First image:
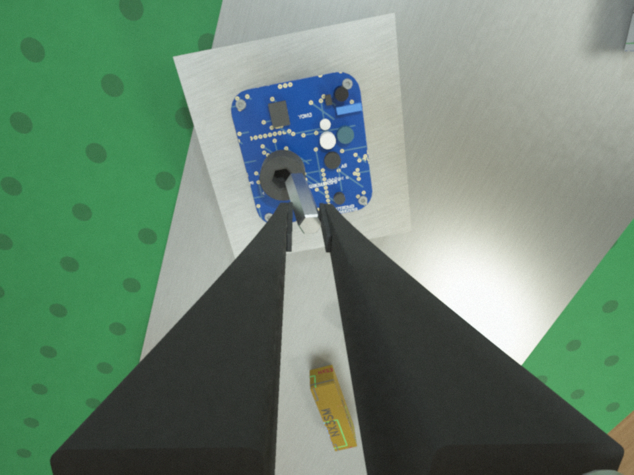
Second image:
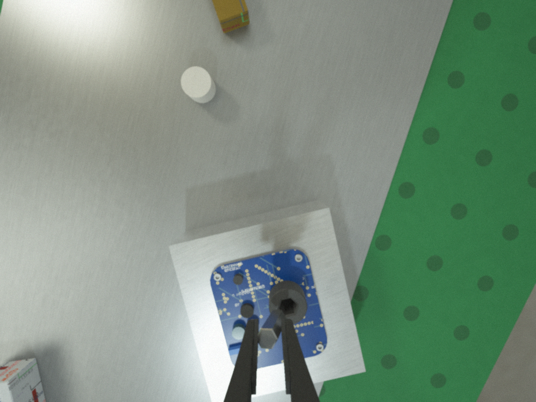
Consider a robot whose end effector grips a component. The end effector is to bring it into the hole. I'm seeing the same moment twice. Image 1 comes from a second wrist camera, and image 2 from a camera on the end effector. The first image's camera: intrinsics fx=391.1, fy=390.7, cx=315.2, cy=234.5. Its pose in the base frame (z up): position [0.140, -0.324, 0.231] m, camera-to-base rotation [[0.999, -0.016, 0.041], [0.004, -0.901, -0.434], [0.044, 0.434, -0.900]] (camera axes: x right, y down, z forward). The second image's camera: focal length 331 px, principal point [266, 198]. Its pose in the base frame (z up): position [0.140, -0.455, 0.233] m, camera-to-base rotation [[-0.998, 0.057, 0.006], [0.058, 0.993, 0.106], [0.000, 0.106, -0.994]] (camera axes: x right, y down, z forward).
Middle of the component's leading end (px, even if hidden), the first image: [295, 181]
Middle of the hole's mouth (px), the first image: [282, 179]
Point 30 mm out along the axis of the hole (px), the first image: [280, 203]
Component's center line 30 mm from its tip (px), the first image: [309, 221]
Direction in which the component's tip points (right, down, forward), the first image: [-0.21, -0.59, 0.78]
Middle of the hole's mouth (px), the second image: [288, 307]
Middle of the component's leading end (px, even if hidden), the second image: [277, 318]
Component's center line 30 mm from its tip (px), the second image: [267, 337]
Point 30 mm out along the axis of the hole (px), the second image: [292, 336]
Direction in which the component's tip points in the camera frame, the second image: [0.18, 0.08, 0.98]
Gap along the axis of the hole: 8 mm
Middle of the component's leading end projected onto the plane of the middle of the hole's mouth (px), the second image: [277, 310]
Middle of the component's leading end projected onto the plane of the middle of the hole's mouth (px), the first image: [296, 175]
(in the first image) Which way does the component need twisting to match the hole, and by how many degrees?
Counterclockwise, 13°
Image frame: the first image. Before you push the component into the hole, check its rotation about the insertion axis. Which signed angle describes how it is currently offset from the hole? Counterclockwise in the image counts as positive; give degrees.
-13°
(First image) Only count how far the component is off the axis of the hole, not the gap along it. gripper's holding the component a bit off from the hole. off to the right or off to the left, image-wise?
to the right
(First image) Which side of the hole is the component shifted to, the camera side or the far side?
The camera side, 2 mm.
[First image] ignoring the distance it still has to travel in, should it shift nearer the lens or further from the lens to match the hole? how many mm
further from the lens, 2 mm
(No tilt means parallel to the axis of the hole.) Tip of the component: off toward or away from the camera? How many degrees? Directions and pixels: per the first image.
Toward, 11°
